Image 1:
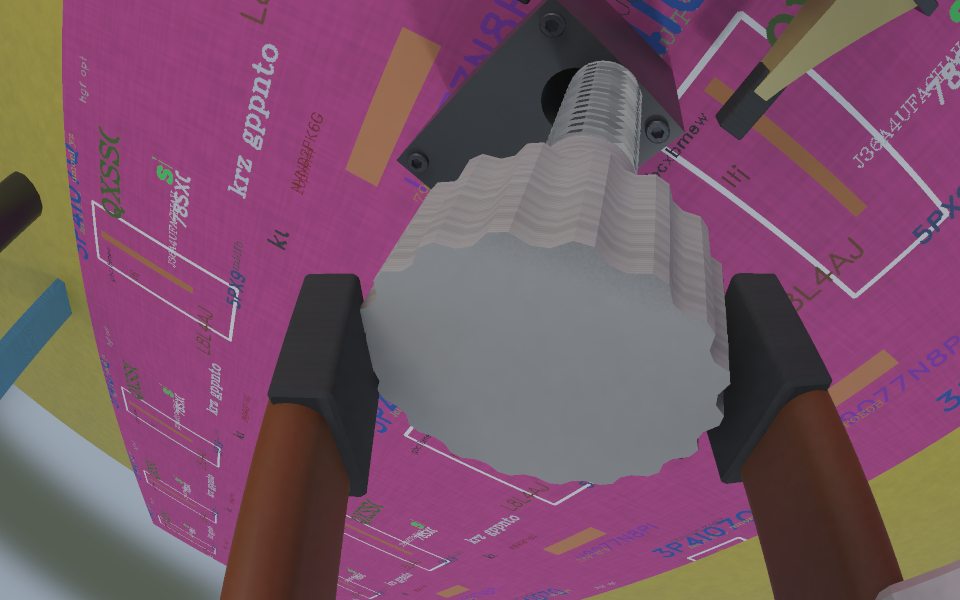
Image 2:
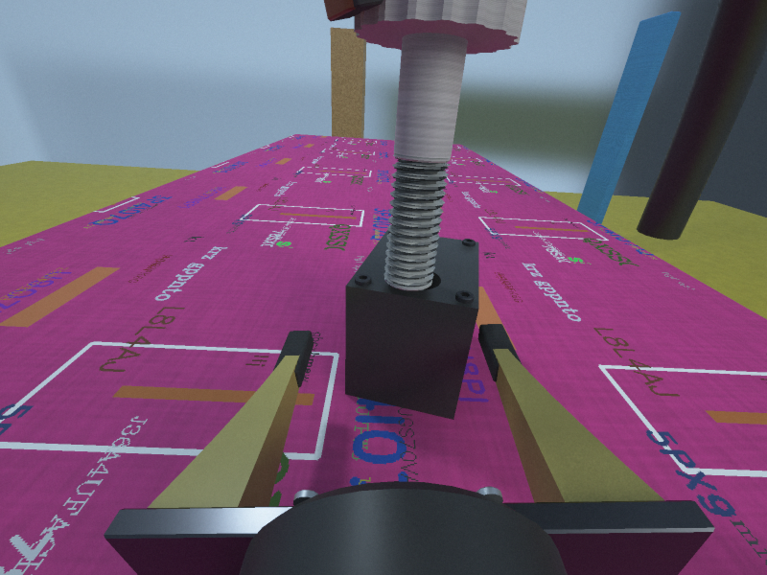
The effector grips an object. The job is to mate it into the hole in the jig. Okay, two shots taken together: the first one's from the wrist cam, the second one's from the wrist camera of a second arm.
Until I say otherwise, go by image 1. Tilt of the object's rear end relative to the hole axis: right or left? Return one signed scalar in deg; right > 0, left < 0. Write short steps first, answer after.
Tip at (605, 93)
50 mm back along its center line: (584, 187)
If it were straight, that would be at (591, 182)
The difference has a component of 5.6 px left
At about 5.26 px/mm, that's 5.6 / 5.26 = 1.1 mm
Its rear end leans asin(1.1 / 50) = 1° that way, so its tip points right
Answer: -1

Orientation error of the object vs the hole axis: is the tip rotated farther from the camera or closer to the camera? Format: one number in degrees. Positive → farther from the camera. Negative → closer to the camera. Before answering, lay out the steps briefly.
Tip at (605, 93)
50 mm back along its center line: (584, 187)
If it were straight, that would be at (591, 182)
The difference has a component of 6.4 px farther from the camera
At about 4.54 px/mm, that's 6.4 / 4.54 = 1.4 mm
Its rear end leans asin(1.4 / 50) = 2° that way, so its tip points closer to the camera
Answer: -2

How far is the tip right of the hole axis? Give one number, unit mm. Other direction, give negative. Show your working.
Tip at (605, 93), hole at (578, 103)
Gap along the axis ≈ 2.4 mm
Pushed straight in, it lands at (605, 90)
Its miss has a component of 24.4 px right
Scale that way ≈ 3.66 px/mm
Offset = 24.4 / 3.66 = 6.7 mm
Answer: 6.7

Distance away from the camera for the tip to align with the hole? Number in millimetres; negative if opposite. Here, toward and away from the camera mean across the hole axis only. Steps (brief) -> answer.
Image 1: tip at (605, 93), hole at (578, 103)
Image 2: tip at (408, 280), hole at (416, 277)
Let g be the gap along the axis, d the offset away from image 1's camera, and s the offset to the right in image 1
s ≈ 6.6 mm
In image 1 it looks -4.5 mm out along the axis: 0.37 g + 0.93 d - 0.05 s = -4.5
In image 2 it looks -1.4 mm out along the axis: 0.89 g + 0.39 d - 0.22 s = -1.4
Solving: g = 2.5 mm, d = -5.5 mm
Answer: 5.5
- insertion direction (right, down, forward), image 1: [0.25, -0.66, 0.71]
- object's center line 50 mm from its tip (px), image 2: (423, 146)
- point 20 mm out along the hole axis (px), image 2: (421, 233)
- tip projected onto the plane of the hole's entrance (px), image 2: (407, 285)
